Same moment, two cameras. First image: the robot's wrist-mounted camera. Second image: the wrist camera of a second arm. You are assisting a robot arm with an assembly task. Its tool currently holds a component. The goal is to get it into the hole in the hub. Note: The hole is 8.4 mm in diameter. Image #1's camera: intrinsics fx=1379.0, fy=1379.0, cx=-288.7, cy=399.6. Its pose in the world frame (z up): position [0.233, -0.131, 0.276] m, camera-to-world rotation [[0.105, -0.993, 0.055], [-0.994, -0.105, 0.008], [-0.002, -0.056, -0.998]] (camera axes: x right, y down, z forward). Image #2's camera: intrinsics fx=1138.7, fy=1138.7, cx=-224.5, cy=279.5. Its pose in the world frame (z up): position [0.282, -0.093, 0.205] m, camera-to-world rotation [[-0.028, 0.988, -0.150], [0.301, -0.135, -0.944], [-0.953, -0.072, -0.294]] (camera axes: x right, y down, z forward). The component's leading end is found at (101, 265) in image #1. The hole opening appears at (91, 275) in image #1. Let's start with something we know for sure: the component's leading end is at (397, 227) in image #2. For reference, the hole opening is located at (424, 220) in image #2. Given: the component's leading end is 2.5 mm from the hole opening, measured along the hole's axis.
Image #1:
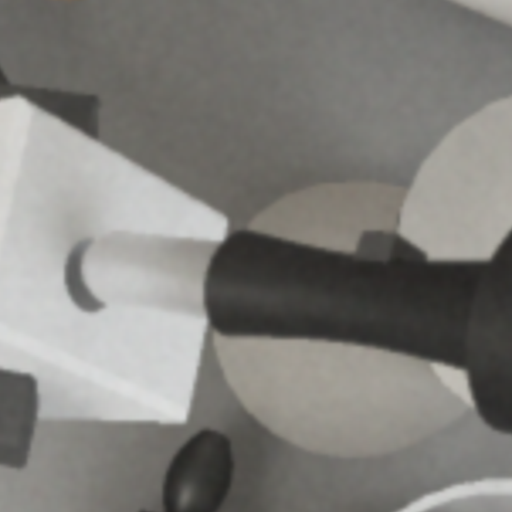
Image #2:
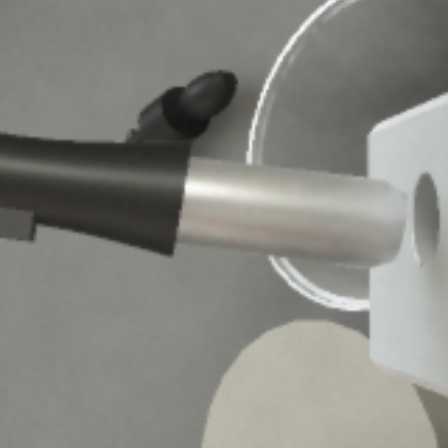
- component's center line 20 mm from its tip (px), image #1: (255, 286)
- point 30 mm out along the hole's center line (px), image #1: (334, 254)
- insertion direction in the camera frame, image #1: [-0.53, -0.01, 0.84]
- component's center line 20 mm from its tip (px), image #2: (161, 197)
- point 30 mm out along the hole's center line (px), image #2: (74, 228)
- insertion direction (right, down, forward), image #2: [0.97, -0.01, -0.26]
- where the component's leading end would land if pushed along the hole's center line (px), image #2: (428, 226)
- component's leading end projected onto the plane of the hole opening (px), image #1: (84, 266)
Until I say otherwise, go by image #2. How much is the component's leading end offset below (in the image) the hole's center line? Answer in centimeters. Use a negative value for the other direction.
0.06
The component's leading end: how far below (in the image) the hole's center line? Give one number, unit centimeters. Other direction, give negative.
0.06
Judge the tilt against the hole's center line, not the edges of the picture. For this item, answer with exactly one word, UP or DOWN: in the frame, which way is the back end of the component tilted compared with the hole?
UP
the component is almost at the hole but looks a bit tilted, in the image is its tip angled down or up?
its tip is angled down.
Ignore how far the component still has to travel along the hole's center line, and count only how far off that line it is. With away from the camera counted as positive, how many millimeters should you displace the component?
1.3 mm
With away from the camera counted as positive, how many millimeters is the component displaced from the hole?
-1.3 mm
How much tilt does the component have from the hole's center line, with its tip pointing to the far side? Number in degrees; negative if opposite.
-3
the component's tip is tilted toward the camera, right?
yes
